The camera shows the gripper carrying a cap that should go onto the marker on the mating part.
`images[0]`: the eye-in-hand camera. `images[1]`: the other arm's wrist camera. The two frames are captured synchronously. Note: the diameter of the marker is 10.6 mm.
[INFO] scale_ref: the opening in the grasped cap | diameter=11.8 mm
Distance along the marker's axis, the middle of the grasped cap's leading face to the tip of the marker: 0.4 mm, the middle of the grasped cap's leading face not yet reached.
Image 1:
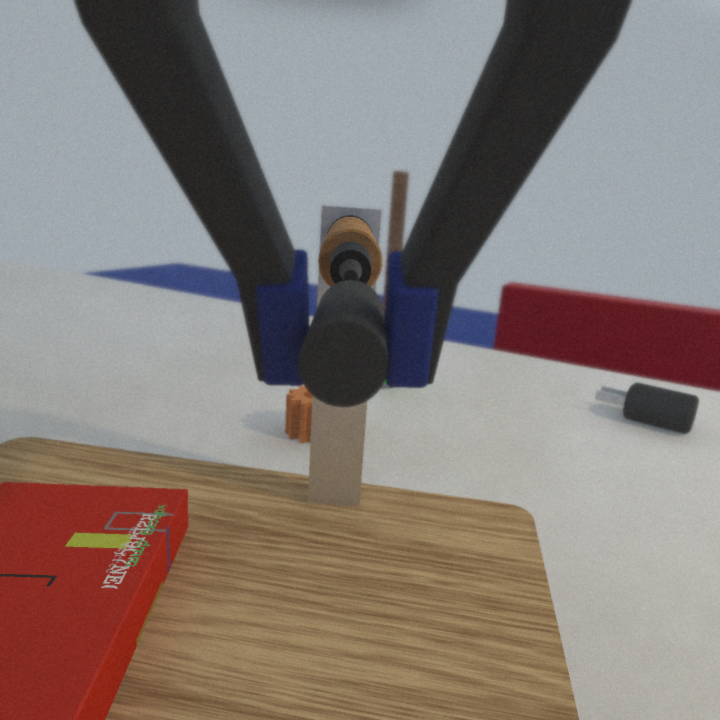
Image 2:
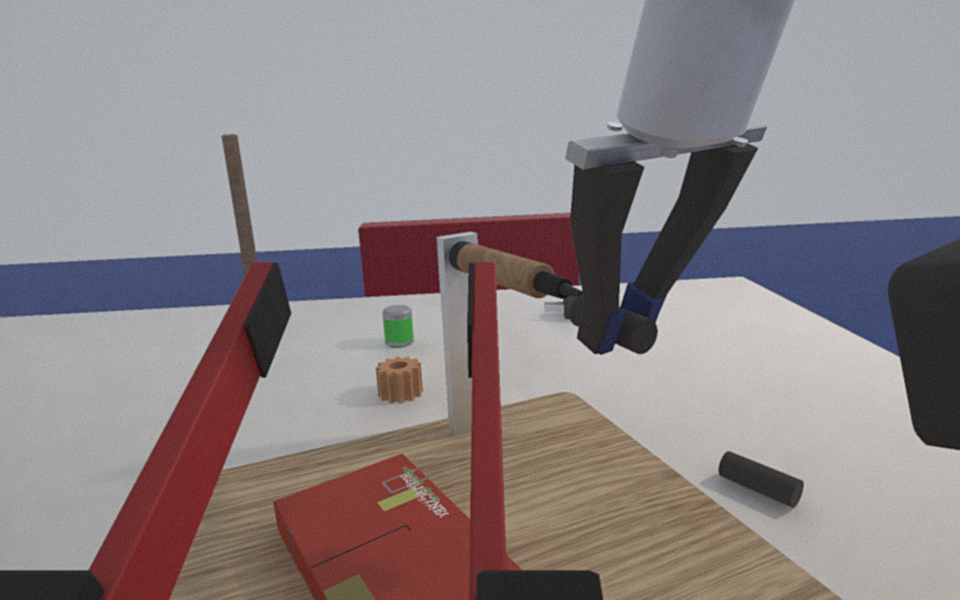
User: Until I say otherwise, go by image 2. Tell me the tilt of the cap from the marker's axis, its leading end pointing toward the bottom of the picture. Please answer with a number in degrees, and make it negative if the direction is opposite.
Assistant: -2.1
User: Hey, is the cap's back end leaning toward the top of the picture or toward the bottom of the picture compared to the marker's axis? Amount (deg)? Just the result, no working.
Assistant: down, 2.1 deg
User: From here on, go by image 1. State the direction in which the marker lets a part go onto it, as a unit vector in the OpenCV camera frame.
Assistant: [-0.02, -0.28, 0.96]
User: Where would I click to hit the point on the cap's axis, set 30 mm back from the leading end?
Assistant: [344, 353]
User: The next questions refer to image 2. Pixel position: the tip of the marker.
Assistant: [580, 294]
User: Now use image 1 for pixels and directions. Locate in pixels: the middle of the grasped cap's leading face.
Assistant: [350, 312]
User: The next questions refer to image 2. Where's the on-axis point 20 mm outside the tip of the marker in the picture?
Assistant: [614, 305]
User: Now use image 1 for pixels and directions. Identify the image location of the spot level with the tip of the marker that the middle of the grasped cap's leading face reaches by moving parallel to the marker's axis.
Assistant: [350, 312]
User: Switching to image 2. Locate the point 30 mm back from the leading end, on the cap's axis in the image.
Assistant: [631, 331]
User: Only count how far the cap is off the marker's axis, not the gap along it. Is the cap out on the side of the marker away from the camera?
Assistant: Yes
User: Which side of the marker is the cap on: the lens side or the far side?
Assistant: the far side
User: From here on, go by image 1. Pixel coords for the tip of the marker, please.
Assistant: [350, 277]
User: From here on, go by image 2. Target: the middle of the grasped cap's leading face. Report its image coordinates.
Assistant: [581, 310]
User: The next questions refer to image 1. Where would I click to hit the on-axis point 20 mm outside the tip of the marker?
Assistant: [351, 293]
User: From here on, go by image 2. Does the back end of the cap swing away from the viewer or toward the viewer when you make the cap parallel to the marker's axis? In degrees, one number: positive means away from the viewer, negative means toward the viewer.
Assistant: 1.3
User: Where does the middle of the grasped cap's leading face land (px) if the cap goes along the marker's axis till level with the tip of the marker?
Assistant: [580, 310]
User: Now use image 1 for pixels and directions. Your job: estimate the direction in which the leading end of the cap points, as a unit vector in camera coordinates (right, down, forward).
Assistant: [0.02, -0.30, 0.95]
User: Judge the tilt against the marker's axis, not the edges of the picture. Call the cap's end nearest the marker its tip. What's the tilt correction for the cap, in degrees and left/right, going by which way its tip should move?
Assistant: 2.1° left
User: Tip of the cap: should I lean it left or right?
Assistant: Left.
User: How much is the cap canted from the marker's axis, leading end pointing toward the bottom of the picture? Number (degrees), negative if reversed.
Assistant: -1.2
